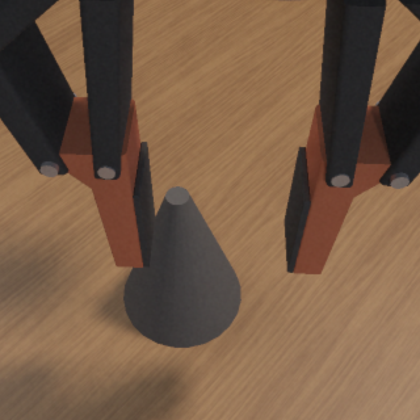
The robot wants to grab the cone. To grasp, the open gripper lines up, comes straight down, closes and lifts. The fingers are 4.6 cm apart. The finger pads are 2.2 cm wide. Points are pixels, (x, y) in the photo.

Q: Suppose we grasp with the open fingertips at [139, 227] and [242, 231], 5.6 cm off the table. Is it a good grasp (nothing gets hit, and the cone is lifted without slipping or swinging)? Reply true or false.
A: true
